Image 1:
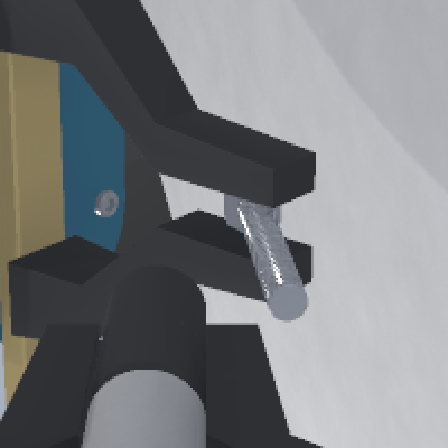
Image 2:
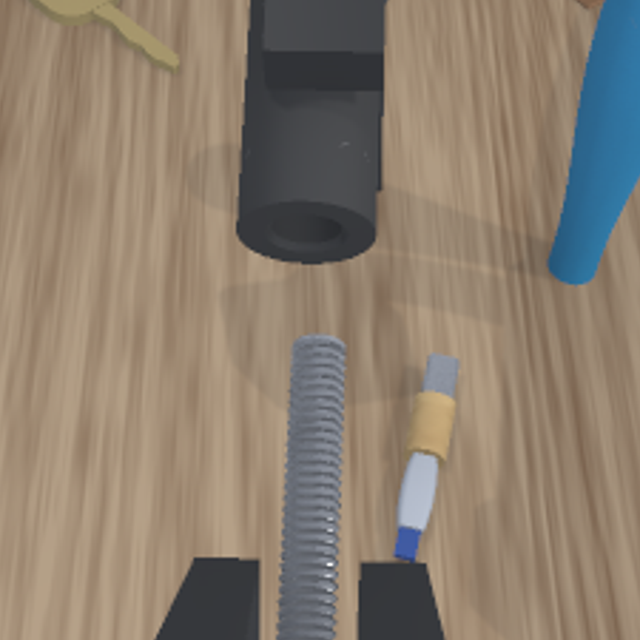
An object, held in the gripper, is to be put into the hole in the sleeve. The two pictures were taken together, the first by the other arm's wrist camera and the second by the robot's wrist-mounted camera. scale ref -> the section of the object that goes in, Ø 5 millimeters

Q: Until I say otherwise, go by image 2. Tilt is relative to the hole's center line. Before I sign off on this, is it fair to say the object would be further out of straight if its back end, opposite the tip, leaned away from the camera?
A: No
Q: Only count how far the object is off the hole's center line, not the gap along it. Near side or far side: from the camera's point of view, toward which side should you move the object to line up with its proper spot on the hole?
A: Near side
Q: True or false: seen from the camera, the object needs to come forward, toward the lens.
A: True
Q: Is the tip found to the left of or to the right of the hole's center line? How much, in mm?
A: 1.4 mm right
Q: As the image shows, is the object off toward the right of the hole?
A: Yes
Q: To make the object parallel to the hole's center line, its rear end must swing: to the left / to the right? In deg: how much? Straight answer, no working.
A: 1° right
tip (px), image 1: (288, 303)
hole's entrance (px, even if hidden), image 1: (157, 310)
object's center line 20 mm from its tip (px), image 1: (264, 237)
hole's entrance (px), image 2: (306, 233)
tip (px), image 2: (319, 345)
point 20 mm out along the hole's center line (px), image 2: (297, 470)
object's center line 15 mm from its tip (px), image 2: (312, 502)
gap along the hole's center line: 3.4 mm
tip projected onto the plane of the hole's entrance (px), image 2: (320, 310)
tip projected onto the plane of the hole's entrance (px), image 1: (290, 316)
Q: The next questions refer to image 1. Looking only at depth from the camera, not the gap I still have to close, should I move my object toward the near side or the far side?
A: Toward the near side.
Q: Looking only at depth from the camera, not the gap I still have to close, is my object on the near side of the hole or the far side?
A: It's on the far side.
